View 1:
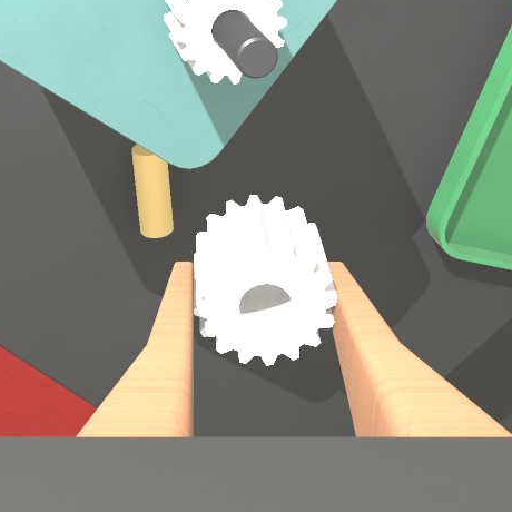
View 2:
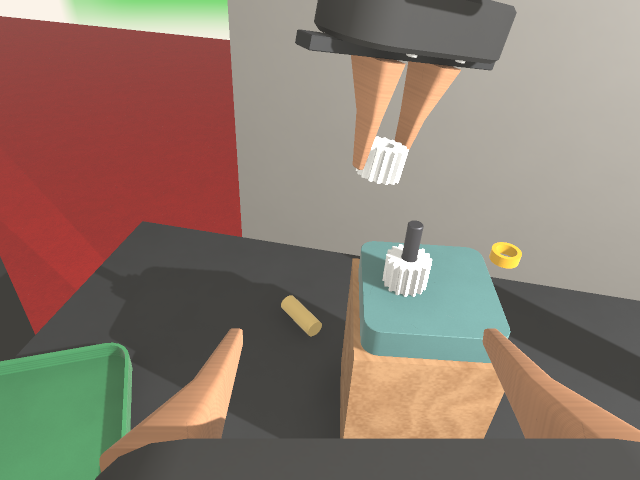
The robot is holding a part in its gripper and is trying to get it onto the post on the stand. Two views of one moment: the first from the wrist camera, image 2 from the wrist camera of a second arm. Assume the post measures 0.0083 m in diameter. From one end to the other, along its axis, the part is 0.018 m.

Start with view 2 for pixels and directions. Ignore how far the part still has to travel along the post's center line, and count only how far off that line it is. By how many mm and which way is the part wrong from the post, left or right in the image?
24.3 mm left

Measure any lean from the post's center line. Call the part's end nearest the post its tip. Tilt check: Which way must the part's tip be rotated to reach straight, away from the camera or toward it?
The tip must be rotated 7° away from the camera.

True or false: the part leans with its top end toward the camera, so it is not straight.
False

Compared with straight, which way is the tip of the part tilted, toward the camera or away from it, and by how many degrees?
Toward the camera, 7°

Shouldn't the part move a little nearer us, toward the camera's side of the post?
Yes

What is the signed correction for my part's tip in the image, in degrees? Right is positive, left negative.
8°

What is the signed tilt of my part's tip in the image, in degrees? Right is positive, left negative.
-8°

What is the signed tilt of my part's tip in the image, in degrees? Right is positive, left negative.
-8°
